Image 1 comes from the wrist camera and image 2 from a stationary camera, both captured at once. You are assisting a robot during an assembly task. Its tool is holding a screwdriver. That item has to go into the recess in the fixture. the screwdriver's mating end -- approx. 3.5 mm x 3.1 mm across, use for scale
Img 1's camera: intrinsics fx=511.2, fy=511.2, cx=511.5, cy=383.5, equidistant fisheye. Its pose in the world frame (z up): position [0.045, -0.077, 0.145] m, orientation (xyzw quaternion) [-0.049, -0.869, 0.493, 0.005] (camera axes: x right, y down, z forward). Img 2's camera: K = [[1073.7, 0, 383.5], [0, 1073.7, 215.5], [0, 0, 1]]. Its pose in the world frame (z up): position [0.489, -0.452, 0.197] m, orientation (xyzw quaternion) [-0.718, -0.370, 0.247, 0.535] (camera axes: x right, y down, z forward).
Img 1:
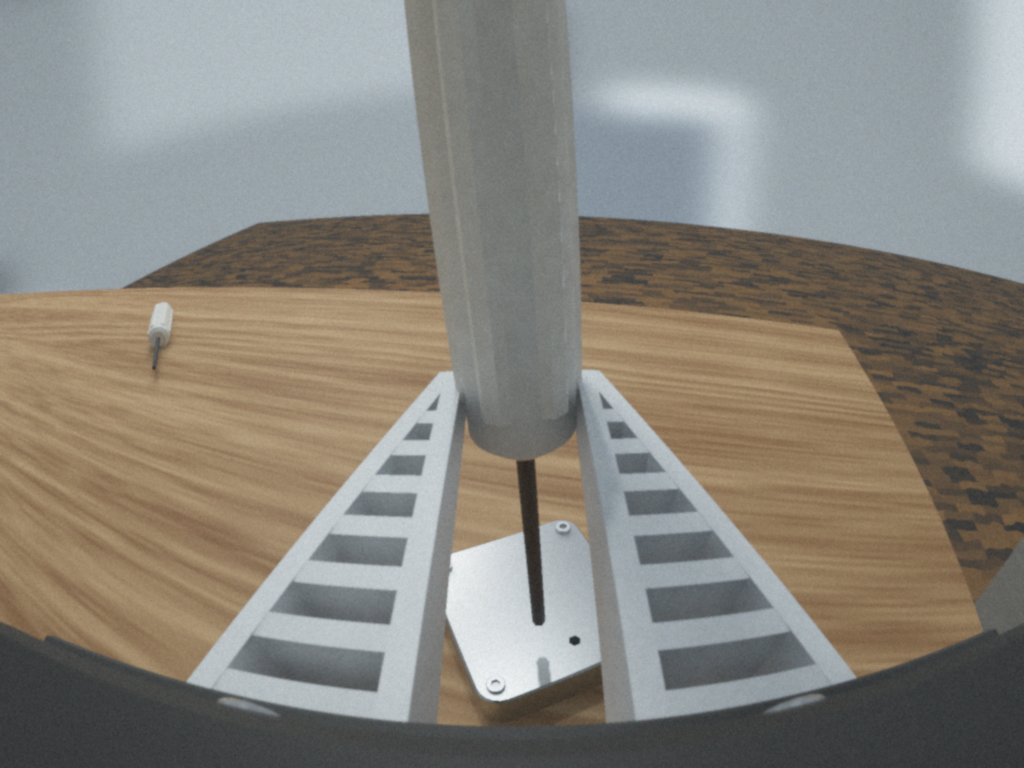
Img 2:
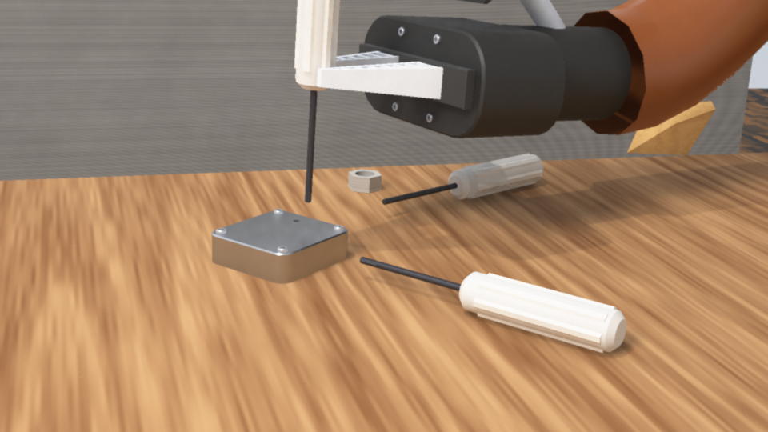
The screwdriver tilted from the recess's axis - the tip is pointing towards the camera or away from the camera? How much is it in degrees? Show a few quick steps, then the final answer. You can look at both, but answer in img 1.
If it were straight, the screwdriver would be seen about 32° from end-on
It's seen about 31° from end-on
Its tail end leans 32 - 31 = 1° towards the camera, so its tip points away from the camera
Answer: Away, 1 degree
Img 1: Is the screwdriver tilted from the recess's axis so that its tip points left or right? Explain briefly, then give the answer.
Tip at (538, 621)
50 mm back along its center line: (527, 484)
If it were straight, that would be at (537, 481)
The difference has a component of 9.9 px left
At about 5.22 px/mm, that's 9.9 / 5.22 = 1.9 mm
Its tail end leans asin(1.9 / 50) = 2° that way, so its tip points right
Answer: Right
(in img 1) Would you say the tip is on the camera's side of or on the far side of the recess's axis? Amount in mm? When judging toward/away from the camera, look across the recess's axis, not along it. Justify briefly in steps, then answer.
Img 1: tip at (538, 621), recess at (574, 640)
Img 2: tip at (307, 201), recess at (296, 220)
Let g be the gap along the axis, d the offset away from img 1's camera, and s the offset to the right in img 1
s ≈ -9.9 mm
In img 1 it looks 4.2 mm out along the axis: 0.5 g + 0.86 d + 0.06 s = 4.2
In img 2 it looks 10.2 mm out along the axis: 0.95 g - 0.12 d + 0.29 s = 10.2
Solving: g = 13.5 mm, d = -2.3 mm
Answer: Camera's side, 2.3 mm
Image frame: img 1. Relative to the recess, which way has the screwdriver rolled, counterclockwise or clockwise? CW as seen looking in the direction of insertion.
Clockwise
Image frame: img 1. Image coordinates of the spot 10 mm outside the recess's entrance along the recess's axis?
(576, 622)
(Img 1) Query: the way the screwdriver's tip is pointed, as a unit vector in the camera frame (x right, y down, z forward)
[0.08, 0.85, 0.53]
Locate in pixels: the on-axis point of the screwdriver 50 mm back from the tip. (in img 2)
(312, 109)
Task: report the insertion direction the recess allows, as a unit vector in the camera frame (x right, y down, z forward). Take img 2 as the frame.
[-0.04, 0.95, 0.31]
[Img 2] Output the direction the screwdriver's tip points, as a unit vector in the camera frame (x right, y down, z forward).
[-0.07, 0.94, 0.33]
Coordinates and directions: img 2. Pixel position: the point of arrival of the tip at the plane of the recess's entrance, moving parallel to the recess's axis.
(307, 225)
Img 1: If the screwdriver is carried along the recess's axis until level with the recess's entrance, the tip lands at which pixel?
(538, 646)
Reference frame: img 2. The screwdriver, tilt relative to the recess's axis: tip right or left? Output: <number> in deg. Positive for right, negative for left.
-2
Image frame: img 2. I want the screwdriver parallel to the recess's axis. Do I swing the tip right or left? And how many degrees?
Right, 2 degrees
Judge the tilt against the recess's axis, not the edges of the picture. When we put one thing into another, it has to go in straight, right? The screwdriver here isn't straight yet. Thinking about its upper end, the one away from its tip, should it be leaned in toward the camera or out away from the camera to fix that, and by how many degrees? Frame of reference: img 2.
Out away from the camera, 2 degrees.
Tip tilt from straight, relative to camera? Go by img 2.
2° away from the camera.
